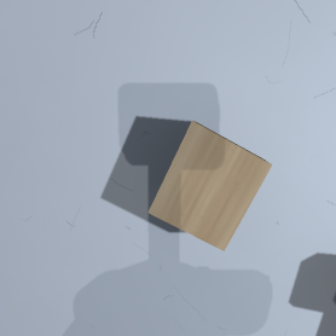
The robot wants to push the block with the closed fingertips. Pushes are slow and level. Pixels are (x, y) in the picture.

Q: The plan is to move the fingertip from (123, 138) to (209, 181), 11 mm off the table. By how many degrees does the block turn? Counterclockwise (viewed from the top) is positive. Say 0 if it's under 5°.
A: 0

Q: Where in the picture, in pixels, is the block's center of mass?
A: (209, 184)

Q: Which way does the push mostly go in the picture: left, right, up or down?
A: right
